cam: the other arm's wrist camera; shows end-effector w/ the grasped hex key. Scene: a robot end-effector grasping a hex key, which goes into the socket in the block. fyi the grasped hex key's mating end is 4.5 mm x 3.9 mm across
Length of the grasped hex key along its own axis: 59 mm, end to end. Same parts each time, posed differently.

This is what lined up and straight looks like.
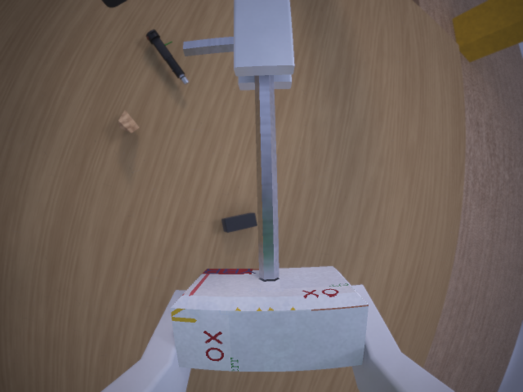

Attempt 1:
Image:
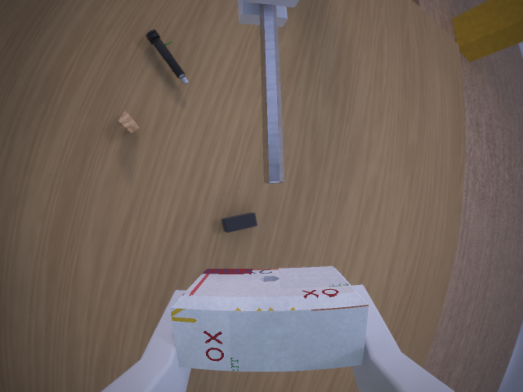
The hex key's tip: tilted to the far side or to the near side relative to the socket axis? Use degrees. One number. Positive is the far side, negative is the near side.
0
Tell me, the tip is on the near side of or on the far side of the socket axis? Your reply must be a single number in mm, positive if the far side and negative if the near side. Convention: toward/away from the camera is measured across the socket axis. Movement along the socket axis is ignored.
0
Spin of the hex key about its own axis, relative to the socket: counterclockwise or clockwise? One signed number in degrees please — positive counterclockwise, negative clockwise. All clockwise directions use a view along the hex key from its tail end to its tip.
+2
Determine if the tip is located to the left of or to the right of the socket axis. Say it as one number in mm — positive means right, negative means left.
+2
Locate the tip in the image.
(274, 183)
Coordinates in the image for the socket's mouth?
(269, 278)
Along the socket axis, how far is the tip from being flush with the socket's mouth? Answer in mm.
22 mm

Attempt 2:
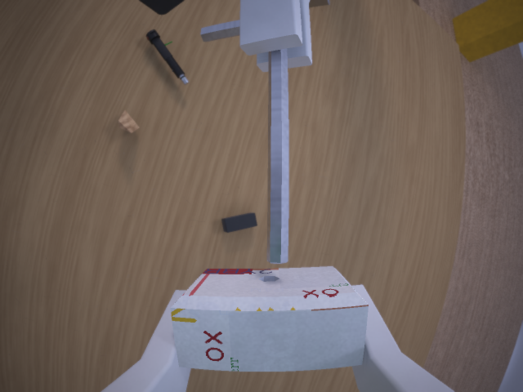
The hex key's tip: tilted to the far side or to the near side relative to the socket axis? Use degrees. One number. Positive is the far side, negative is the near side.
-2
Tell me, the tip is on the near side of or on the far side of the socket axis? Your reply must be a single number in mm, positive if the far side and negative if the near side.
-4
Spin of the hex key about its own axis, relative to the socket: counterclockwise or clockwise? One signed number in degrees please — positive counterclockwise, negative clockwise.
-13
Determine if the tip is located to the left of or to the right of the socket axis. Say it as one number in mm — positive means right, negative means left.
+2
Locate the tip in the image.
(277, 262)
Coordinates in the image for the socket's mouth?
(269, 278)
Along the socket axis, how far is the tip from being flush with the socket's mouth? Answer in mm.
5 mm

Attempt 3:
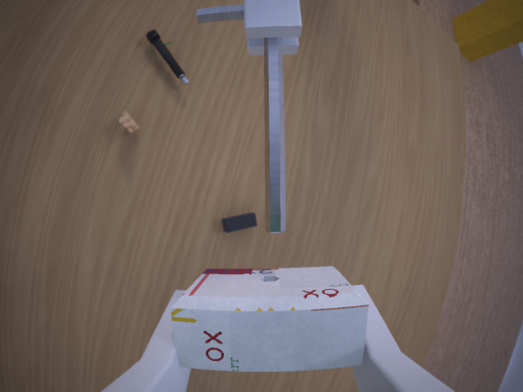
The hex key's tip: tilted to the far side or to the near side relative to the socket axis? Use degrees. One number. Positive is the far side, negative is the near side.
0
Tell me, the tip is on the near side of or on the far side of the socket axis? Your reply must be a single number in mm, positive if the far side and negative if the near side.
0
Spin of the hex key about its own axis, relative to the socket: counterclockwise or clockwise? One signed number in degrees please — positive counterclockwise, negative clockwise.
-1
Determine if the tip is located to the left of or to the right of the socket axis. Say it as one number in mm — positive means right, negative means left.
+2
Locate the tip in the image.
(275, 231)
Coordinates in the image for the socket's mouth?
(269, 278)
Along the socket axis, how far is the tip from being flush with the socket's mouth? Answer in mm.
11 mm

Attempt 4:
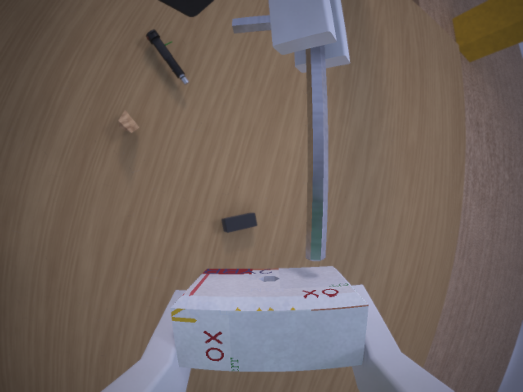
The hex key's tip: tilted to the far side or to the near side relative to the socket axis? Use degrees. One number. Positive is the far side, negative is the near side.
+3
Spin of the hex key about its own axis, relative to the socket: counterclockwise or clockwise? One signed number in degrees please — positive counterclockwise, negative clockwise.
-8
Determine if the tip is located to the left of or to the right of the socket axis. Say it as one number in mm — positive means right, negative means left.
+11
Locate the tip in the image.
(315, 258)
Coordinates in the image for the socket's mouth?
(269, 278)
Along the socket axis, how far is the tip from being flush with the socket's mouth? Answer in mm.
5 mm

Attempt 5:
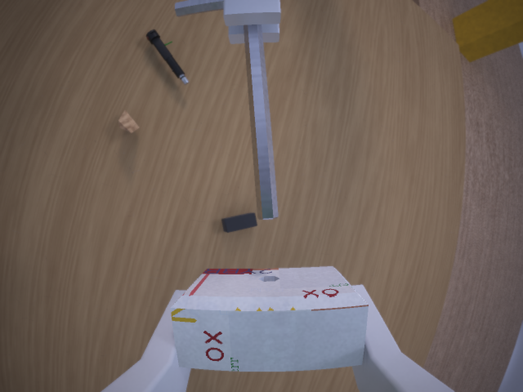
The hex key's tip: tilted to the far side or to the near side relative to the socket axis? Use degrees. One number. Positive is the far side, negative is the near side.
0
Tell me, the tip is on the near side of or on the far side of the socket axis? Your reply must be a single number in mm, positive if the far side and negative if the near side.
-1
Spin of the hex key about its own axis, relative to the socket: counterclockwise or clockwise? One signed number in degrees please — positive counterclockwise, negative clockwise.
+1
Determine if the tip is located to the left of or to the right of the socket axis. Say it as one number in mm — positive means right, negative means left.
0
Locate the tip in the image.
(268, 218)
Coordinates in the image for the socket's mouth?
(269, 278)
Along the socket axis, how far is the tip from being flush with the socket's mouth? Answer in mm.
14 mm

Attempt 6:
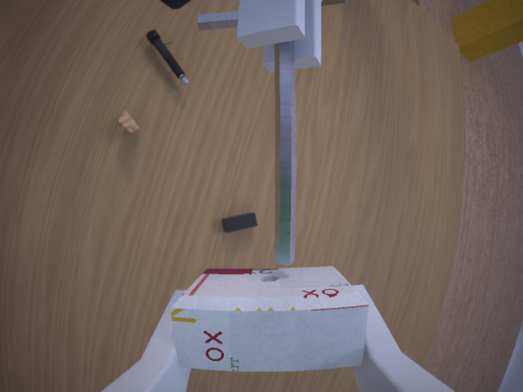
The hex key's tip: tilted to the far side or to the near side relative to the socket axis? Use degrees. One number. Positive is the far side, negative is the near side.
+7
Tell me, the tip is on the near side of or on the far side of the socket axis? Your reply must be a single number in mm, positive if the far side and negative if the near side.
0
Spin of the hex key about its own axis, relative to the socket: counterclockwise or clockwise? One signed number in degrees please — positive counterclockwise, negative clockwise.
-2
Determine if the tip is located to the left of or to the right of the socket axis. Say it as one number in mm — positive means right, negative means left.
+4
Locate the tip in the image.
(284, 262)
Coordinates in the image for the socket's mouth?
(269, 278)
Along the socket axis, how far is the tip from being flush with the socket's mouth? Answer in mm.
4 mm

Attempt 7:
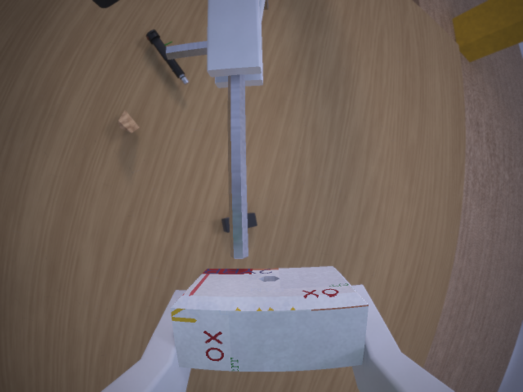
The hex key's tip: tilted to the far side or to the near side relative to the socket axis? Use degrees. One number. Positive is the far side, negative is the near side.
0
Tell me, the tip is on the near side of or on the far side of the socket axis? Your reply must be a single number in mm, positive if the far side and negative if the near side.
+7
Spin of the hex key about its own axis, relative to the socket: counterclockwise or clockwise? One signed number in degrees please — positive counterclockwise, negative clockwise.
-1
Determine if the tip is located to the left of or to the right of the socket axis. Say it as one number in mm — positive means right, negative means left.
-7
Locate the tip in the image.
(239, 257)
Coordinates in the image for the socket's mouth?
(269, 278)
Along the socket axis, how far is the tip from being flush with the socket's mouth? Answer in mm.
4 mm
